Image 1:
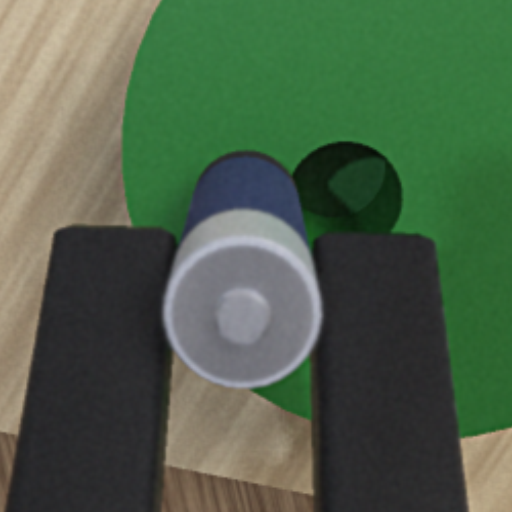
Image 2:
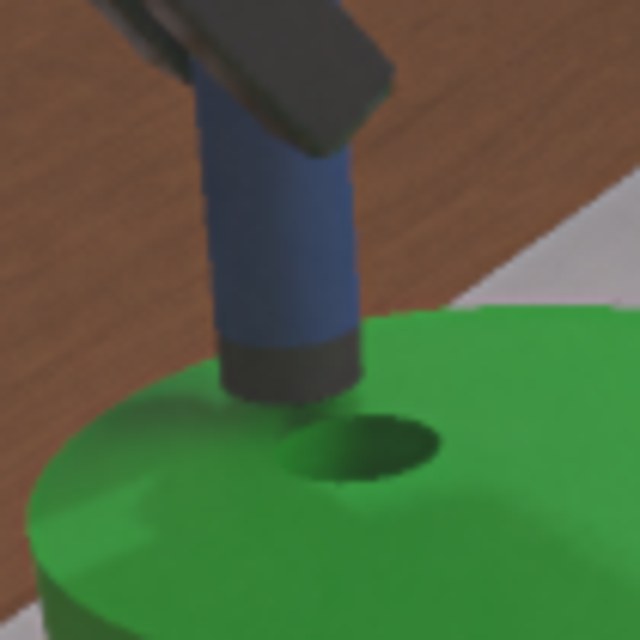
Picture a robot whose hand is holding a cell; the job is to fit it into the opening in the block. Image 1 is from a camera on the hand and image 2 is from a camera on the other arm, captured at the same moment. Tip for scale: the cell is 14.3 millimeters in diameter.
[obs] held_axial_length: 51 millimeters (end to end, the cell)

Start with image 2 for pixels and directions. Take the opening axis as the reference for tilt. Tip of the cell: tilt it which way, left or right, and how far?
2° to the right

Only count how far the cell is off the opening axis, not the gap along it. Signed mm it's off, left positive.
5.7 mm

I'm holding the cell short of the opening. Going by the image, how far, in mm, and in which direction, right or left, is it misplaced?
5.7 mm, left

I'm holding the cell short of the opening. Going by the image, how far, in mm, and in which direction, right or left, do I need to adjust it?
5.7 mm, right

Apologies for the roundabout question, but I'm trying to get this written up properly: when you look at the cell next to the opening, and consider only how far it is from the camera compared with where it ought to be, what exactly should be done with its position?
Move it closer to the camera
